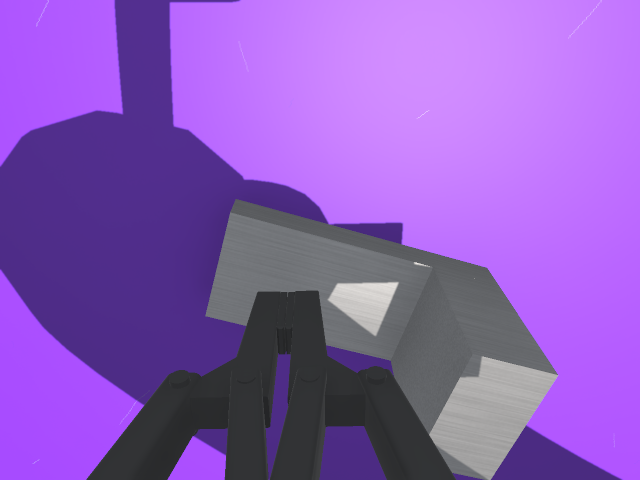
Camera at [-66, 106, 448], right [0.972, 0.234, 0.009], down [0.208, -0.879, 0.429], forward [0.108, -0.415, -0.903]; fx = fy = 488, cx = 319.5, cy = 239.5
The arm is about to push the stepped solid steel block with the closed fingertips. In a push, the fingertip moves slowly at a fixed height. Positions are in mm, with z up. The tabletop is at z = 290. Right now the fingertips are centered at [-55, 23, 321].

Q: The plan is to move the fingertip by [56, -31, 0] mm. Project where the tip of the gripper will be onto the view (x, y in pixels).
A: [428, 409]

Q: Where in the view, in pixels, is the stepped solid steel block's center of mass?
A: [399, 325]

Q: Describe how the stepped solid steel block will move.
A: It slides, and turns counterclockwise by about 20° (seen from above).
